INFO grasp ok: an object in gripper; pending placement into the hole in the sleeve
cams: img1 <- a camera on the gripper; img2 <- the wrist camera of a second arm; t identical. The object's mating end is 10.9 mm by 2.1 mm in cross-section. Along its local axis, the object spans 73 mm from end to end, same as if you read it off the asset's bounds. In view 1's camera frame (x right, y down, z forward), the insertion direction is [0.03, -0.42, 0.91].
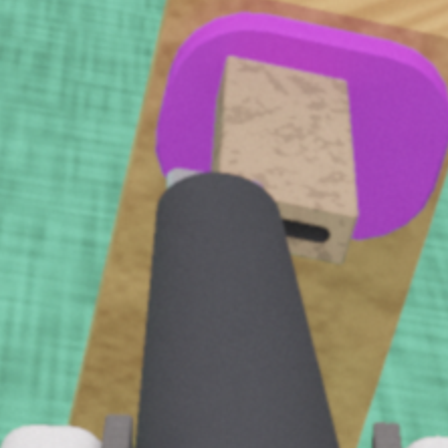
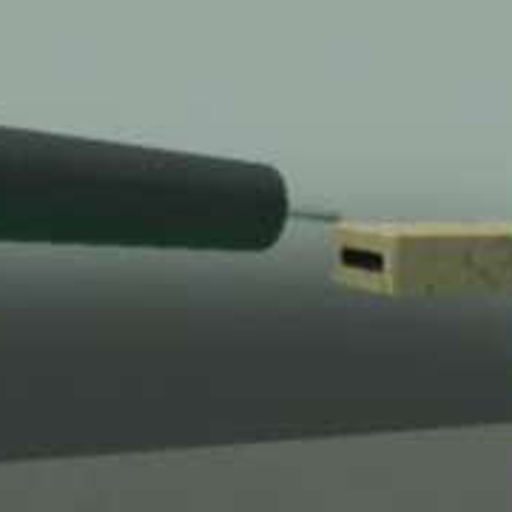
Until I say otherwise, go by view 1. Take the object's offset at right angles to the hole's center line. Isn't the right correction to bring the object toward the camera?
No
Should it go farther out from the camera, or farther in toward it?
Farther out from the camera, 6 mm.
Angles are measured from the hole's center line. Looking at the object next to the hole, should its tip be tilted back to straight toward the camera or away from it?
Its tip should be tilted back toward the camera.
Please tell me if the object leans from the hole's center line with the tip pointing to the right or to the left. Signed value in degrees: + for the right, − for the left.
-4
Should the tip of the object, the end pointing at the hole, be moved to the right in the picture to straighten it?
Yes
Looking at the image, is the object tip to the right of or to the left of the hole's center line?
Left
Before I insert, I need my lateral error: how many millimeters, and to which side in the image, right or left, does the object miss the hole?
7 mm, left
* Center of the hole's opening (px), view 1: [281, 226]
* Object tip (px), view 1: [215, 182]
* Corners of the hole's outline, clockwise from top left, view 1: [236, 208], [331, 228], [326, 245], [231, 225]
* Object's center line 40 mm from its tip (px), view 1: [232, 391]
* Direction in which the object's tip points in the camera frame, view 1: [-0.04, -0.35, 0.94]
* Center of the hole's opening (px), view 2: [361, 259]
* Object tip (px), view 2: [319, 213]
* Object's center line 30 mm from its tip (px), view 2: [85, 191]
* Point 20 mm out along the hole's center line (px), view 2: [201, 262]
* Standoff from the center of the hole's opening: 1 mm
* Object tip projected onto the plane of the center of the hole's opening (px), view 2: [330, 213]
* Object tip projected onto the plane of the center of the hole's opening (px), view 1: [216, 176]
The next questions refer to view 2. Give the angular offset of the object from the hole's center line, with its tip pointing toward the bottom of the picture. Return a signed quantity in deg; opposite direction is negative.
5
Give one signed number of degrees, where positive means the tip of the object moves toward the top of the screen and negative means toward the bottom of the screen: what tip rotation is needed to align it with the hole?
5
